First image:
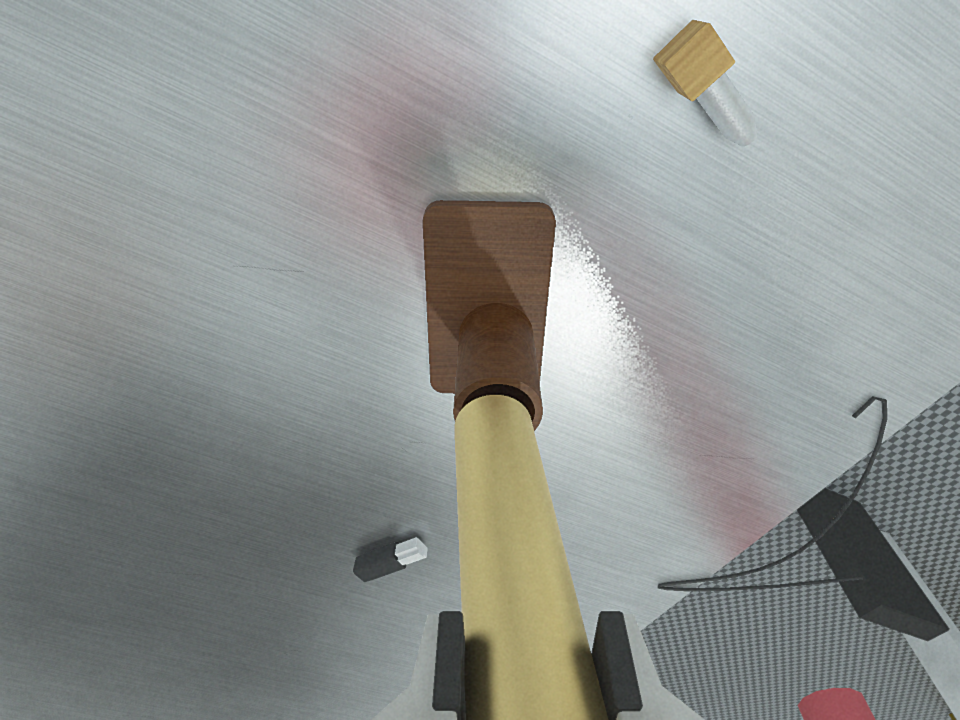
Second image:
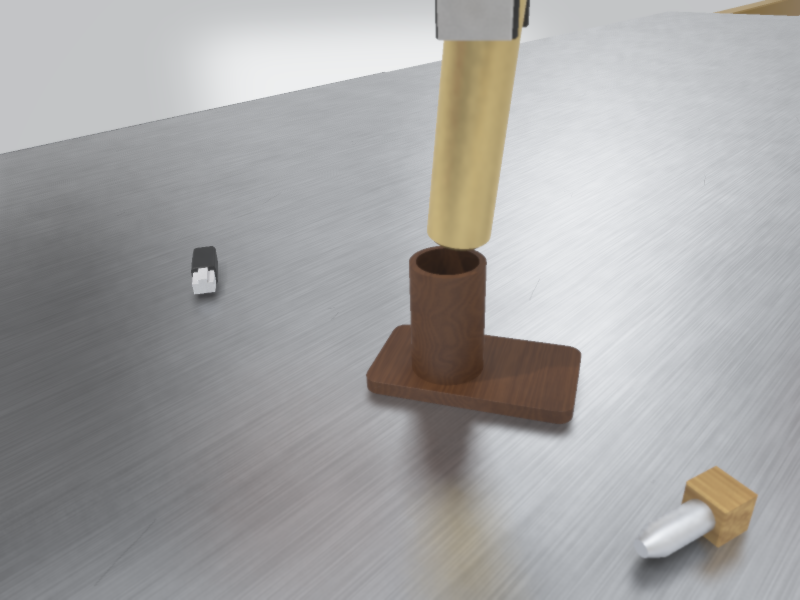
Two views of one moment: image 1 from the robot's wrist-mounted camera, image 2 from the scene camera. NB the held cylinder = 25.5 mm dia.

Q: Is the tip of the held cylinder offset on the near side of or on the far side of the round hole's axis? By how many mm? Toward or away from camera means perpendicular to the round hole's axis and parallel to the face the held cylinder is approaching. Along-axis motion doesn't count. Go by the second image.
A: far side, 1.1 mm
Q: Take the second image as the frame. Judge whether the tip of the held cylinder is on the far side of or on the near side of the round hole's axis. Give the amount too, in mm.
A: far side, 1.1 mm
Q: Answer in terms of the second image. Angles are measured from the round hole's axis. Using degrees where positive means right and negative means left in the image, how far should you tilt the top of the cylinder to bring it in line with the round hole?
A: -5.5°
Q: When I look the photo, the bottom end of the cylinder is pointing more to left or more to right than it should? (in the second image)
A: left
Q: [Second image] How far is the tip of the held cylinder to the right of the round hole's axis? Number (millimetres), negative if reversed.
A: 4.2
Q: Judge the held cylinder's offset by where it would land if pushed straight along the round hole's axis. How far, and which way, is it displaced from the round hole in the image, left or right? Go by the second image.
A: 4.2 mm right
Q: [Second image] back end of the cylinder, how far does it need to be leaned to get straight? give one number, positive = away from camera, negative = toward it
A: +5.8°
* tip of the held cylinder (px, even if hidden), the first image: (492, 424)
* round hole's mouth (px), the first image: (497, 413)
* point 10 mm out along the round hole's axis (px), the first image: (498, 432)
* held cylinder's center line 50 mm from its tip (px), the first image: (509, 540)
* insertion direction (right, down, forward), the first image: [0.01, -0.58, 0.82]
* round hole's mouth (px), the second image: (447, 261)
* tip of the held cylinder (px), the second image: (458, 237)
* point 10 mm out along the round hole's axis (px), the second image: (447, 238)
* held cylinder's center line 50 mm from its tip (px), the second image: (472, 114)
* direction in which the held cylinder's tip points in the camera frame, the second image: [-0.05, 0.82, 0.57]
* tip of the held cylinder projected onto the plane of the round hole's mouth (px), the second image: (457, 259)
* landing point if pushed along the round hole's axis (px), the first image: (492, 404)
